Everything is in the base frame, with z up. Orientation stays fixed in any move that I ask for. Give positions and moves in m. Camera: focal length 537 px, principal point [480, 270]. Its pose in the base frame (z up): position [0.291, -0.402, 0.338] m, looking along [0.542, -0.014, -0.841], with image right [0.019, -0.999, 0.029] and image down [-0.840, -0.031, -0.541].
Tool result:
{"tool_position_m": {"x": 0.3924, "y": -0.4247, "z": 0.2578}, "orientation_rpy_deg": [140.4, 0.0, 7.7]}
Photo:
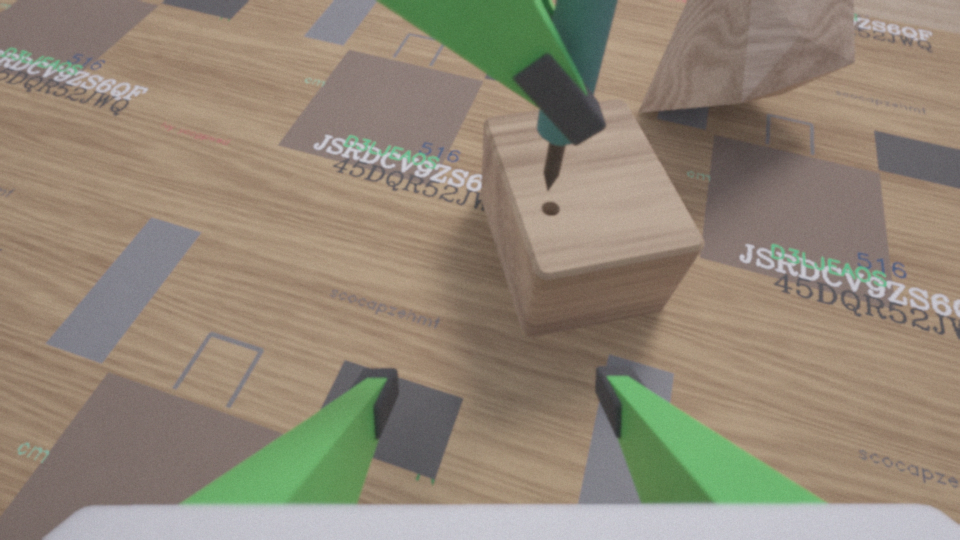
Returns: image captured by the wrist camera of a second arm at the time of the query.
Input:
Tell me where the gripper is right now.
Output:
{"x": 0.3924, "y": -0.4247, "z": 0.2578}
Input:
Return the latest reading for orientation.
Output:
[140.4, 0.0, 7.7]
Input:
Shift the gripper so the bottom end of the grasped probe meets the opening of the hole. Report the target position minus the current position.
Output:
{"x": 0.0035, "y": -0.0027, "z": -0.0123}
